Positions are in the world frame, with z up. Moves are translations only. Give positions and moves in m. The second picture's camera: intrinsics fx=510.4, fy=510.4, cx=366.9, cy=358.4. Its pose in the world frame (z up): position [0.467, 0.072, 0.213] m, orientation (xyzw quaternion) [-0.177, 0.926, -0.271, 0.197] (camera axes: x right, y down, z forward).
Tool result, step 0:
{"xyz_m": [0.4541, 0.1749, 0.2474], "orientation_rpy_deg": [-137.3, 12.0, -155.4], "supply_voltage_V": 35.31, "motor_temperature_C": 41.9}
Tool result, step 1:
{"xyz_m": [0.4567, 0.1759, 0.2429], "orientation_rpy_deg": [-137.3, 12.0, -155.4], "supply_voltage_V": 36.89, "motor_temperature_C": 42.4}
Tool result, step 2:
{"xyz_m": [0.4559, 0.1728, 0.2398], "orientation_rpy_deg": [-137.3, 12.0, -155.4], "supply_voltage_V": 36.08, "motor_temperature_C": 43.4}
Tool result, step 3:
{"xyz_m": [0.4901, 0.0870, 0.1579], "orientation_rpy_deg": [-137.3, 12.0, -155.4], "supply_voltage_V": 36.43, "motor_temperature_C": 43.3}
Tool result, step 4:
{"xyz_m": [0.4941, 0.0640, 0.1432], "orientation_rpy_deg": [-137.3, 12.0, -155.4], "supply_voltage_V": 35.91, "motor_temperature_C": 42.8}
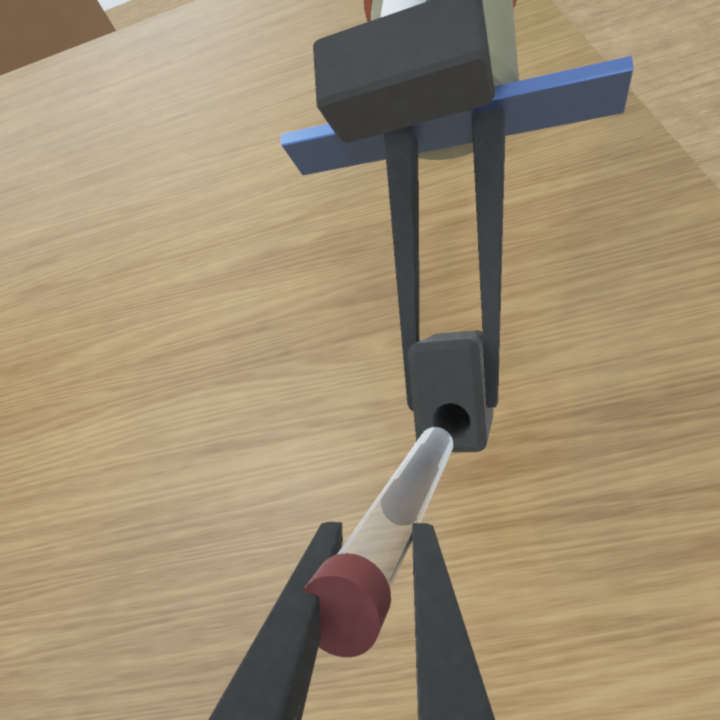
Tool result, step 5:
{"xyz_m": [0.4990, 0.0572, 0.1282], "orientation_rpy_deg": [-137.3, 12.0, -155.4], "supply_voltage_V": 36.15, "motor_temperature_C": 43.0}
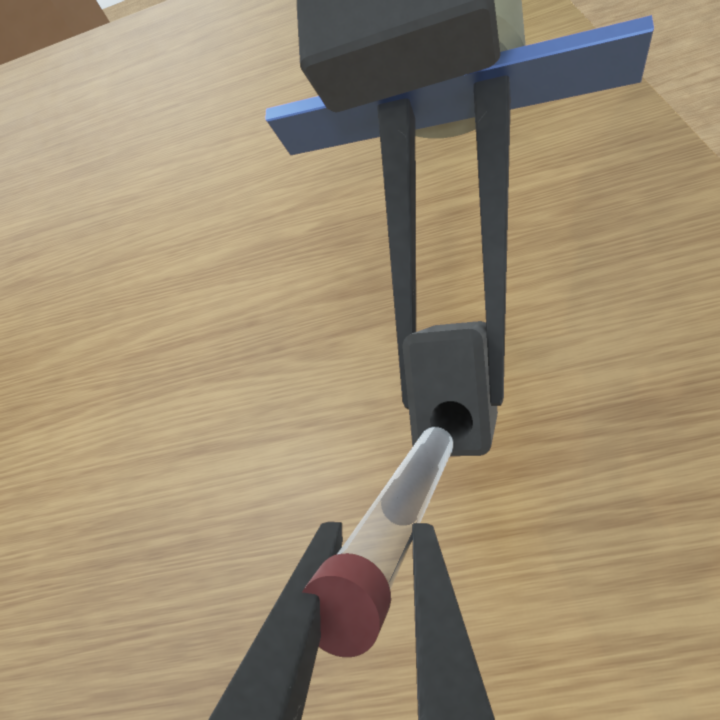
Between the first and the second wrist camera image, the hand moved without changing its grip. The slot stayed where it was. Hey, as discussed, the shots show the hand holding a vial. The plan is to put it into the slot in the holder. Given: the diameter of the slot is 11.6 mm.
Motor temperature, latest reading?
43.0 C
